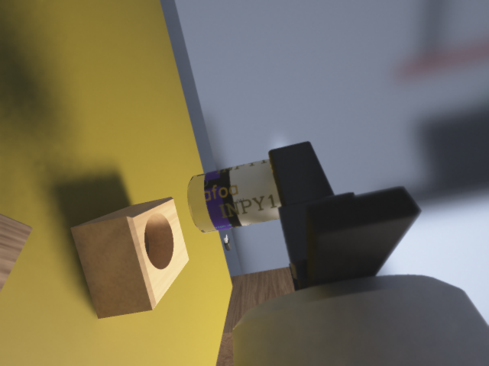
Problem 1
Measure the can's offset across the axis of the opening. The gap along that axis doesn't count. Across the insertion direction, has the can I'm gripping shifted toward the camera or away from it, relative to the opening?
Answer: It has shifted toward the camera.

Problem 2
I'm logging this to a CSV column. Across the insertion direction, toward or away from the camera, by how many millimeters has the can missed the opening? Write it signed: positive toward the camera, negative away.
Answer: 11.4

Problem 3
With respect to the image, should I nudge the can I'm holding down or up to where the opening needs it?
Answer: down

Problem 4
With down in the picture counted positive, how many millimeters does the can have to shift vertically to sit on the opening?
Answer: 16.7 mm
